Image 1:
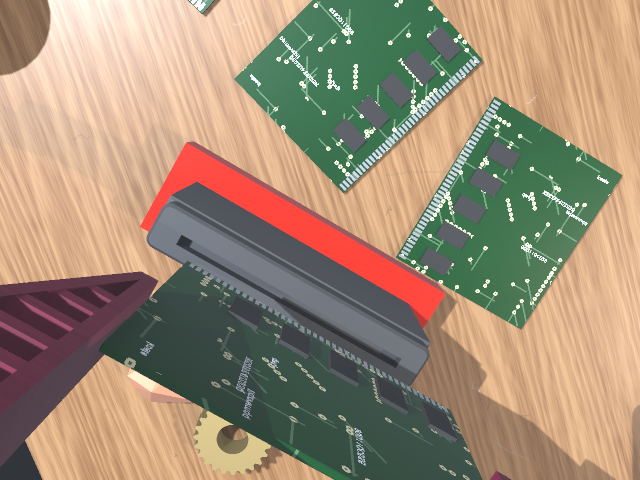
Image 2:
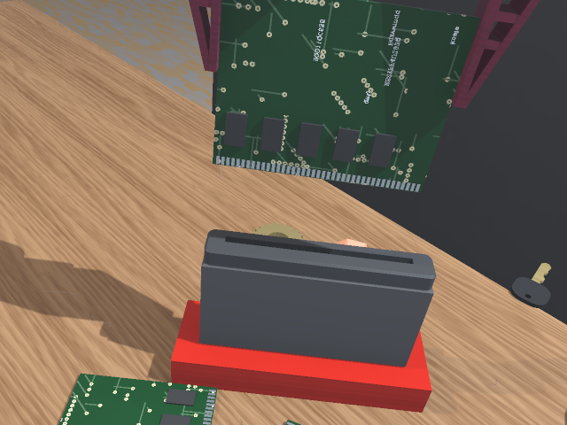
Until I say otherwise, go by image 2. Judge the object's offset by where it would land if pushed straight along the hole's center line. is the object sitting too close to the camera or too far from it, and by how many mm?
too close to the camera, 6.7 mm
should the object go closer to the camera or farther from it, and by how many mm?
farther from the camera, 6.7 mm
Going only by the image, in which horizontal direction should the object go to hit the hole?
Rightward
